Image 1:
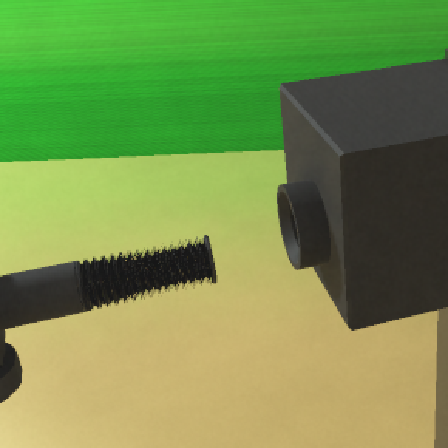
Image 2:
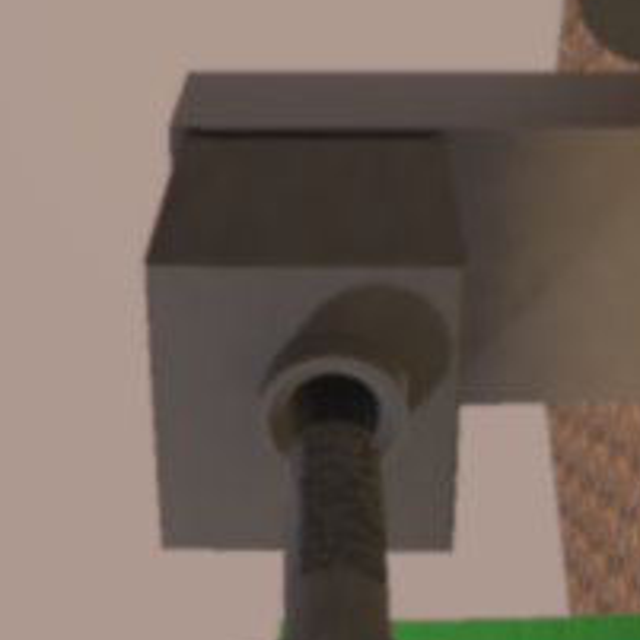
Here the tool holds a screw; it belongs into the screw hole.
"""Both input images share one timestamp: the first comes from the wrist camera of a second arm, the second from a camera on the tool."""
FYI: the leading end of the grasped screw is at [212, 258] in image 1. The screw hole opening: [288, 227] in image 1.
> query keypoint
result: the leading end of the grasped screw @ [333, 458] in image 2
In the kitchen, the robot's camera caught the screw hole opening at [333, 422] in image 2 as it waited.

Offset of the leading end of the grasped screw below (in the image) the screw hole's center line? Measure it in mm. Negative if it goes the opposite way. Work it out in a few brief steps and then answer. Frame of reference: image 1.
Tip at [212, 258], screw hole at [288, 227]
Gap along the axis ≈ 16.8 mm
Pushed straight in, it lands at [296, 241]
Its miss has a component of 15.4 px toward the bottom of the picture
Scale that way ≈ 4.96 px/mm
Offset = 15.4 / 4.96 = 3.1 mm
So: 3.1
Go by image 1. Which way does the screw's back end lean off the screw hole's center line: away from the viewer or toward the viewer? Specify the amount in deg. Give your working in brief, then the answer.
If it were straight, the screw would be seen about 85° from end-on
It's seen about 87° from end-on
Its back end leans 87 - 85 = 2° away from the viewer, so its tip points toward the viewer
So: 2° away
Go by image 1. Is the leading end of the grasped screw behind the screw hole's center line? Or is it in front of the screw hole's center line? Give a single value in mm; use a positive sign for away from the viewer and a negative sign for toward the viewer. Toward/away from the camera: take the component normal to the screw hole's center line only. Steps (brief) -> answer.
Image 1: tip at [212, 258], screw hole at [288, 227]
Image 2: tip at [333, 458], screw hole at [333, 422]
Let g be the gap along the axis, d the offset away from image 1's camera, and s the offset downward in image 1
s ≈ 3.1 mm
In image 1 it looks 15.5 mm out along the axis: 0.98 g + 0.2 d = 15.5
In image 2 it looks 3.8 mm out along the axis: 0.53 g + 0.73 d - 0.44 s = 3.8
Solving: g = 16.9 mm, d = -5.2 mm
So: -5.2
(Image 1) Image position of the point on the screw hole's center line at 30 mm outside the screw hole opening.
[140, 257]
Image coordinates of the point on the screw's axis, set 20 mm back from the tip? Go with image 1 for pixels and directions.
[106, 280]
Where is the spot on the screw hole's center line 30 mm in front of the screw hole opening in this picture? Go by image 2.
[330, 576]
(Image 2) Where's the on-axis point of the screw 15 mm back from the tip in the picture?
[335, 544]
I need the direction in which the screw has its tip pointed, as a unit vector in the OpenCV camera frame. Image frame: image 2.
[0.01, -0.30, 0.95]
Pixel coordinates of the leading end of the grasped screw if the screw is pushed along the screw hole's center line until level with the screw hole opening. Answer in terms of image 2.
[335, 379]
